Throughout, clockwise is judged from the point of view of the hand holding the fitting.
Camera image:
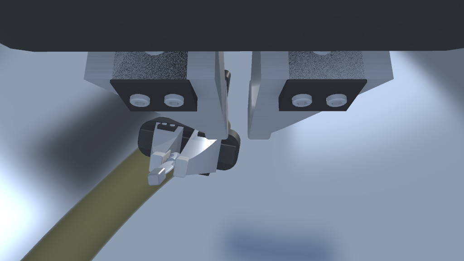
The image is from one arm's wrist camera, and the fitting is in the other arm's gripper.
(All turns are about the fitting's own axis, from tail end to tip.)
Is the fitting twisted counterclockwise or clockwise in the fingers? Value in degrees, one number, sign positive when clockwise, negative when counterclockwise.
14.2
